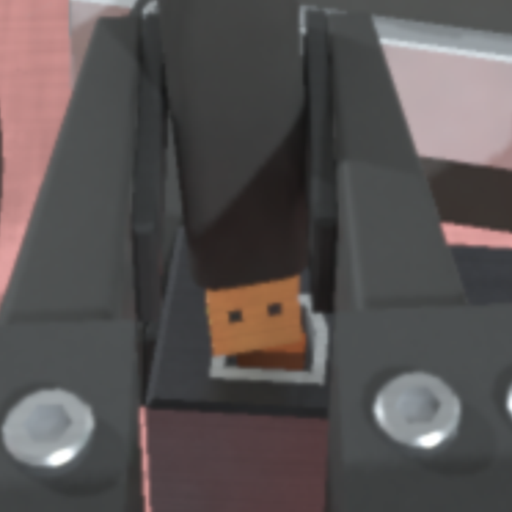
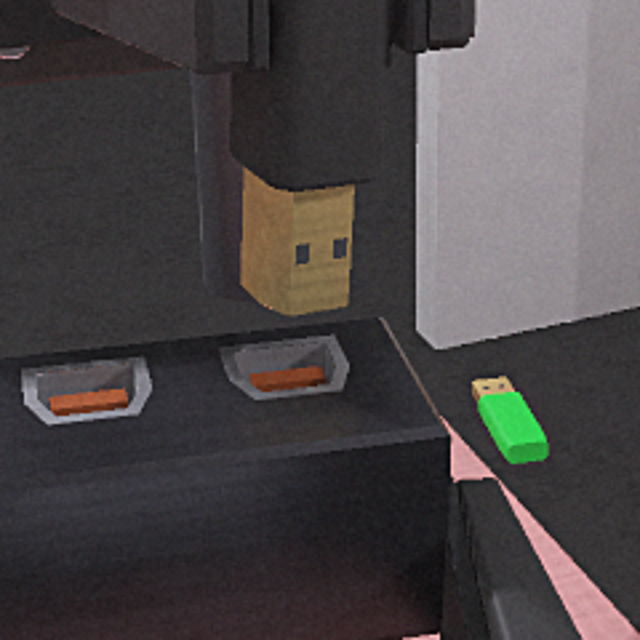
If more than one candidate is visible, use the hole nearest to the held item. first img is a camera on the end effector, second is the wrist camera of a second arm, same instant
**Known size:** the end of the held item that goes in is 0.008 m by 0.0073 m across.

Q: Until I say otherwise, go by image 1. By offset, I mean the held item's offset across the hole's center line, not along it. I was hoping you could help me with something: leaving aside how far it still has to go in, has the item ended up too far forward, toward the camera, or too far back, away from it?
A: forward

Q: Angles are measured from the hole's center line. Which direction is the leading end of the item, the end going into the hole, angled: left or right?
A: right

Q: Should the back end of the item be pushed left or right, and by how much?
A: Right, 3°

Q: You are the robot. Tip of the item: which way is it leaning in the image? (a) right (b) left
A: a

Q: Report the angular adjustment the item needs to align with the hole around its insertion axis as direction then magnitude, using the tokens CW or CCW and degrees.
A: CW 14

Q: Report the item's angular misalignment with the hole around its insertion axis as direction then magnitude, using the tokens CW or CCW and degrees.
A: CCW 14

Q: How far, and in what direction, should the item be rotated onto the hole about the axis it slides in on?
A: 14 degrees clockwise

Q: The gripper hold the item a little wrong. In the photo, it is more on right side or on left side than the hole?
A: Left side
